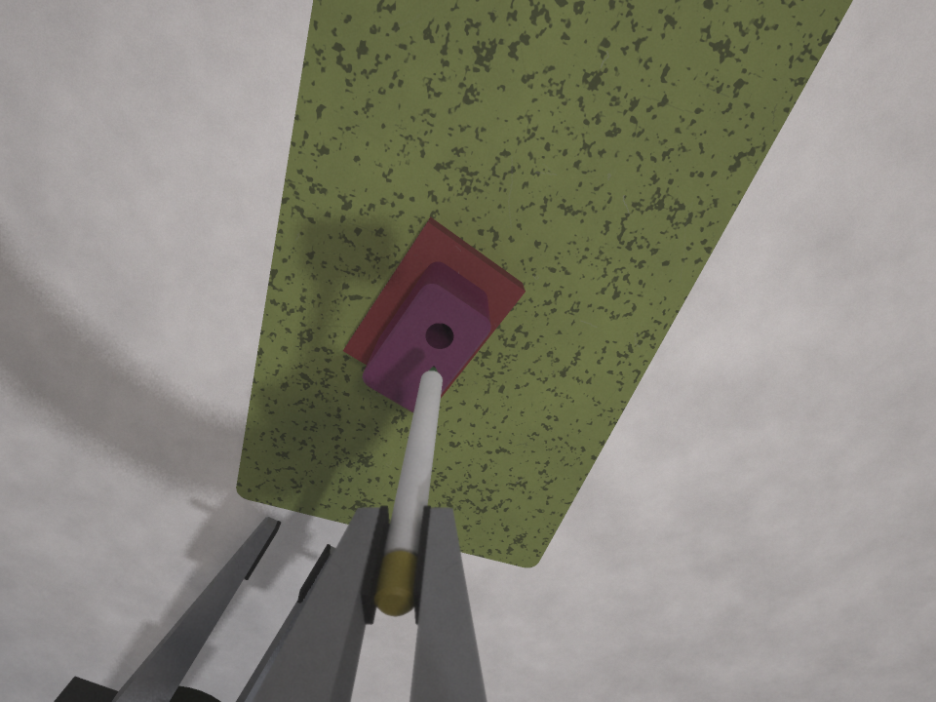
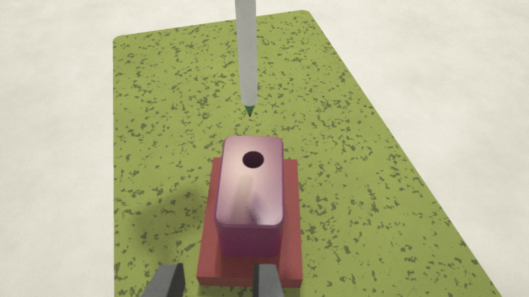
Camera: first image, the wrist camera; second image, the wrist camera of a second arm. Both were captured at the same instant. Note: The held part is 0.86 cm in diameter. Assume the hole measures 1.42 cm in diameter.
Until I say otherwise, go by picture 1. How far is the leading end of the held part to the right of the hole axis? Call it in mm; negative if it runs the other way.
-0.4
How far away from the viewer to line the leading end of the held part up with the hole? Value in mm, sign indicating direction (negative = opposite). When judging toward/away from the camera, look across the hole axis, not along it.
+2.0
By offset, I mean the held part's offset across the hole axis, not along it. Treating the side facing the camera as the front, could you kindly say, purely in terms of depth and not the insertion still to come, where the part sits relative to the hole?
In front of it
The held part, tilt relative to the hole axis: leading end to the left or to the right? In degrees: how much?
0°
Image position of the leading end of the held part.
(434, 366)
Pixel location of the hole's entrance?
(439, 336)
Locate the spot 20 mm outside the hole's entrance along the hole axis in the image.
(437, 352)
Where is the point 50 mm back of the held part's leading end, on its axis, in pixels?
(422, 435)
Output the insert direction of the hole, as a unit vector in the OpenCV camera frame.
[0.00, -0.42, 0.91]
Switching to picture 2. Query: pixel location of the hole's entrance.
(253, 159)
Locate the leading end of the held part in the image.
(250, 116)
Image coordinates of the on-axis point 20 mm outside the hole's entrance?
(252, 139)
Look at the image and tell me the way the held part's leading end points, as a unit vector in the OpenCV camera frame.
[-0.01, 0.62, 0.78]
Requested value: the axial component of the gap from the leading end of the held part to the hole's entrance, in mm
38.1 mm
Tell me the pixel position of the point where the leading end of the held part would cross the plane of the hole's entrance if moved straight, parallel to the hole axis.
(251, 157)
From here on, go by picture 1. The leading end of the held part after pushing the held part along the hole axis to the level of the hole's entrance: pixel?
(439, 332)
